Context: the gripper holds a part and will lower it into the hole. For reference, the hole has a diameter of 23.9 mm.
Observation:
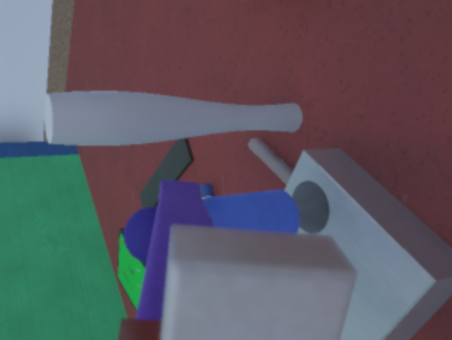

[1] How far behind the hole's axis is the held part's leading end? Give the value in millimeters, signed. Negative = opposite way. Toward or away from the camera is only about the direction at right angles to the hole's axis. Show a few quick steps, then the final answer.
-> Leading end at (282,216), hole at (309,207)
Gap along the axis ≈ 14.7 mm
Pushed straight in, it lands at (308,212)
Its miss has a component of 2.2 px away from the viewer
Scale that way ≈ 1.55 px/mm
Offset = 2.2 / 1.55 = 1.4 mm
Answer: 1.4
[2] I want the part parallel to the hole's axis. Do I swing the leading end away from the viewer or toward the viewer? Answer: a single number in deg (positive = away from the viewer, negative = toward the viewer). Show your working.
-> Leading end at (282,216)
50 mm back along its center line: (178,231)
If it were straight, that would be at (178,230)
The difference has a component of 0.1 px away from the viewer
At about 1.09 px/mm, that's 0.1 / 1.09 = 0.1 mm
Its tail end leans asin(0.1 / 50) = 0° that way
Answer: 0
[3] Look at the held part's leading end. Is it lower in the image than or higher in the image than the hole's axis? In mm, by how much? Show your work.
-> Leading end at (282,216), hole at (309,207)
Gap along the axis ≈ 14.7 mm
Pushed straight in, it lands at (308,212)
Its miss has a component of 5.0 px toward the bottom of the picture
Scale that way ≈ 2.25 px/mm
Offset = 5.0 / 2.25 = 2.2 mm
Answer: lower, 2.2 mm
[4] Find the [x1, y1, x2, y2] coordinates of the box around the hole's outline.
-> [291, 180, 329, 233]
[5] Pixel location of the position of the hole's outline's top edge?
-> (304,180)
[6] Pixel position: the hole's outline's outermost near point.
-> (328,204)
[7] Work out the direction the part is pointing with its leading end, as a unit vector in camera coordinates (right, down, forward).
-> [0.89, -0.07, 0.45]
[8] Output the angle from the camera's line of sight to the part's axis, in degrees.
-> 52 degrees
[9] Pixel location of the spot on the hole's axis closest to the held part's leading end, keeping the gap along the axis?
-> (283,210)
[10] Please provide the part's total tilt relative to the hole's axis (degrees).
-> 0 degrees
